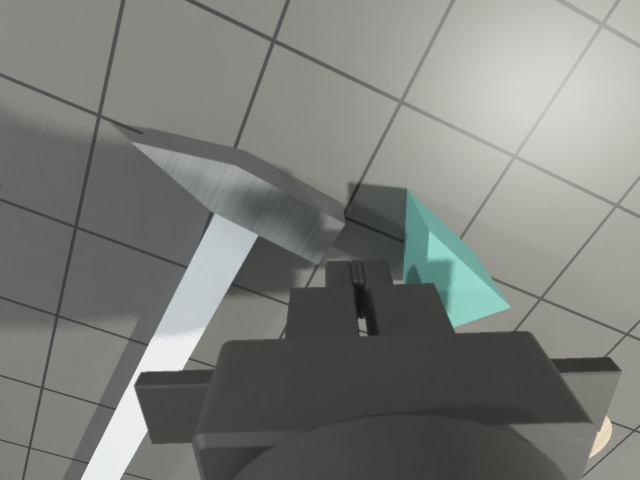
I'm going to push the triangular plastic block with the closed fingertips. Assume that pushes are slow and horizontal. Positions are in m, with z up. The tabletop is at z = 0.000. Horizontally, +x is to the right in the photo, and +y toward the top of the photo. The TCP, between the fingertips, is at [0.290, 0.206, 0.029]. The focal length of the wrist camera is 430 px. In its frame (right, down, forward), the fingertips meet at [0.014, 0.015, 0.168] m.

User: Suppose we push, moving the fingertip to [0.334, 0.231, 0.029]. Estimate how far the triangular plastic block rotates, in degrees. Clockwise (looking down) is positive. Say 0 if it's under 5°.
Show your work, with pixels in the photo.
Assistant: The push goes from [356, 278] to [480, 221].
In the photo, it goes mostly right.
The center of mass is at [440, 265]. Projected to the push's height, it's at [445, 276].
The push's line passes above the center of mass.
Pushing right, above the center of mass, turns it clockwise.
Answer: 56
